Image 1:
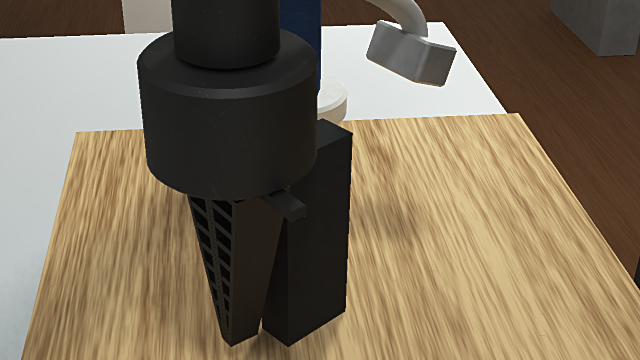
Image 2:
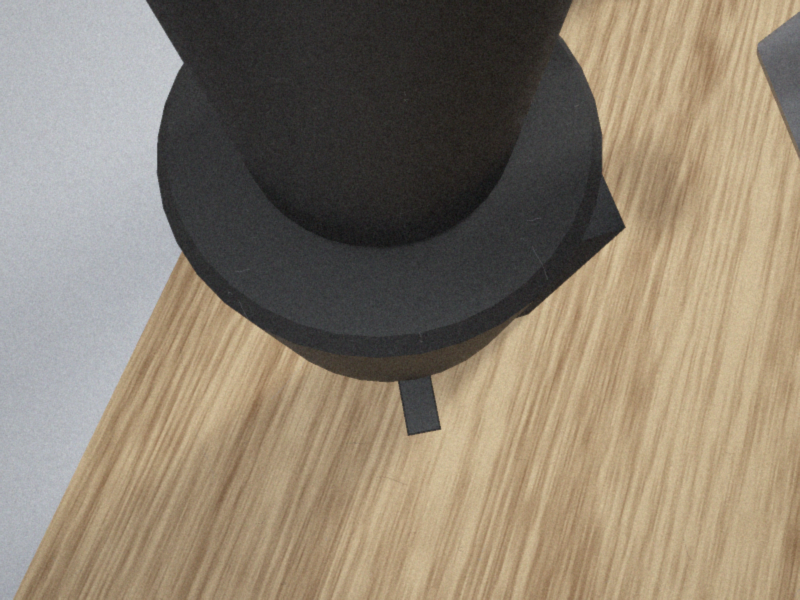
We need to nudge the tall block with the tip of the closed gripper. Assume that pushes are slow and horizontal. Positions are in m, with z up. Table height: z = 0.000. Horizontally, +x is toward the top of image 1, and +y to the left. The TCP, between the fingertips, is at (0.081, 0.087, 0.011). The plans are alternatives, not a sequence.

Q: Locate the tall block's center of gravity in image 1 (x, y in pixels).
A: (305, 235)

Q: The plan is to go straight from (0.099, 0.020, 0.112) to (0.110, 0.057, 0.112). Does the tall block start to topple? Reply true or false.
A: true

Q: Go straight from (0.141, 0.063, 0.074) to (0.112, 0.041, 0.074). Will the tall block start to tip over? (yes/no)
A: yes
